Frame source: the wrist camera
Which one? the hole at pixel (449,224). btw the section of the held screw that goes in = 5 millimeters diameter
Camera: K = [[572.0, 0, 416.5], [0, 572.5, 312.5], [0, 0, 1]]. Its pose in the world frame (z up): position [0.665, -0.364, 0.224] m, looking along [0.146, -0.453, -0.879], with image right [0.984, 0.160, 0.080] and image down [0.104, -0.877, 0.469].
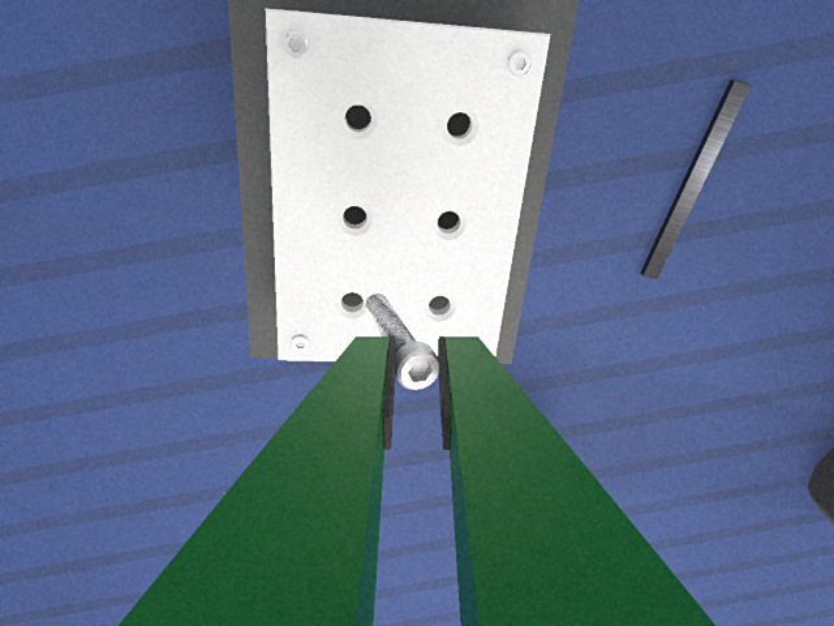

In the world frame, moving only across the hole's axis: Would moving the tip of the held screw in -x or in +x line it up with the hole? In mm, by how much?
+x, 15 mm
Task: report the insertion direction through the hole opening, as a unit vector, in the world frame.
[0.00, 0.00, -1.00]
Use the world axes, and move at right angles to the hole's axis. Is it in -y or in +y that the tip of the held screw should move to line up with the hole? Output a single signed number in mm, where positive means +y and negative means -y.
14
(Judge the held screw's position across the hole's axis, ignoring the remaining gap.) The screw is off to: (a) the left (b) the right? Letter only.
a
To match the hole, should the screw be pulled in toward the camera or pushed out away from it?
Pulled in
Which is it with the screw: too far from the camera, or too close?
Too far from the camera, 9 mm.
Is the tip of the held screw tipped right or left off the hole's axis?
left
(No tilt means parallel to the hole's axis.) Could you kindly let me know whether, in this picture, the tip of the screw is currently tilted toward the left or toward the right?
The tip is tilted toward the left.
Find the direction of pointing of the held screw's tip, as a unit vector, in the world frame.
[-0.25, -0.06, -0.97]
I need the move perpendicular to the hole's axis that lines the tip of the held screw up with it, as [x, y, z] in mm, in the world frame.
[14.8, 14.2, 0.0]
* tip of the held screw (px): (375, 303)
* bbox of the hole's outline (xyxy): [437, 212, 461, 235]
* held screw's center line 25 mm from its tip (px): (415, 364)
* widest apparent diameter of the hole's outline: 24 px
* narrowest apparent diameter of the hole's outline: 22 px
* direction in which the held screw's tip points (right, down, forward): [-0.33, -0.43, 0.84]
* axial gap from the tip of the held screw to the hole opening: 14 mm
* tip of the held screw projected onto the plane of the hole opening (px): (374, 274)
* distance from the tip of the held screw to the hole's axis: 21 mm
